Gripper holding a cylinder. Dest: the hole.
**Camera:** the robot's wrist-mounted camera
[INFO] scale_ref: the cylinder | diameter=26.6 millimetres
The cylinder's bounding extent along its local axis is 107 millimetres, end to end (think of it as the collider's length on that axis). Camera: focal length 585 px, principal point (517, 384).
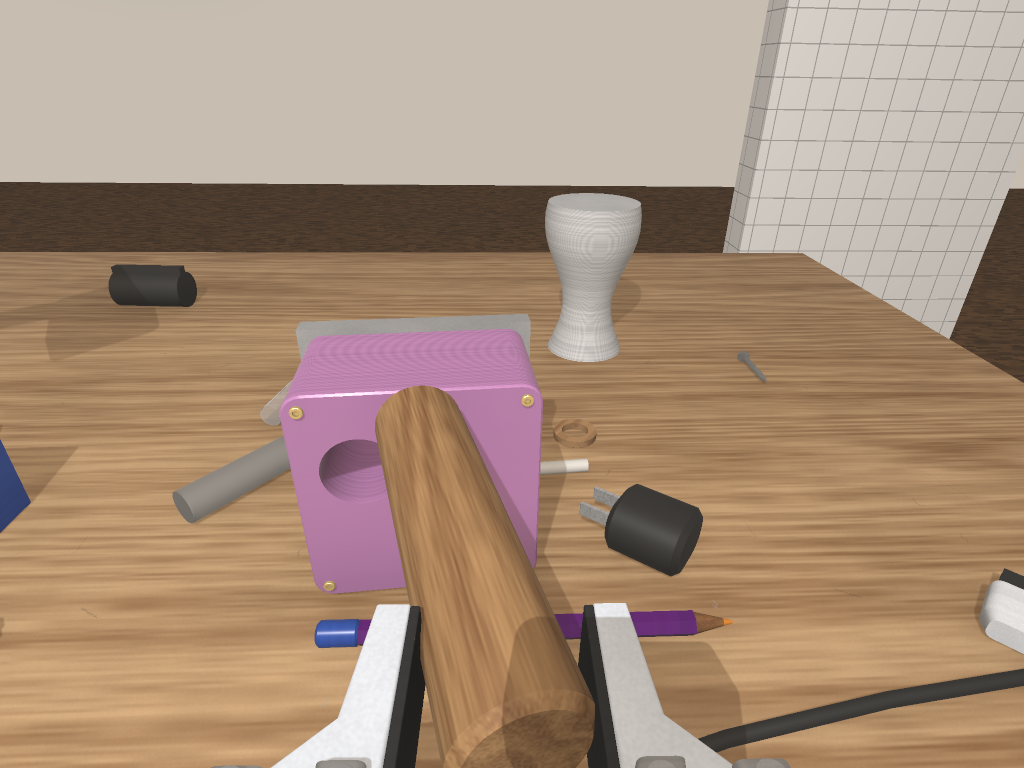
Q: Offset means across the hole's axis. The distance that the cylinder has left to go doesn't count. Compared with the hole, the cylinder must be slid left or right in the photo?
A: Left
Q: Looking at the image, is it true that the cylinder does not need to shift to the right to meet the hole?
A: Yes
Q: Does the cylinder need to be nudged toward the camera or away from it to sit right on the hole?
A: Away from it
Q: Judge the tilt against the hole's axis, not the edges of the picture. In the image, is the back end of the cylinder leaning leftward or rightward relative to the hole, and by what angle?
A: Rightward, 10°
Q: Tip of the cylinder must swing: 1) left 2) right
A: 2
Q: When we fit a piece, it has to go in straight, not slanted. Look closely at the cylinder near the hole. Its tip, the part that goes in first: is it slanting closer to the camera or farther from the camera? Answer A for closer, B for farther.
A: B
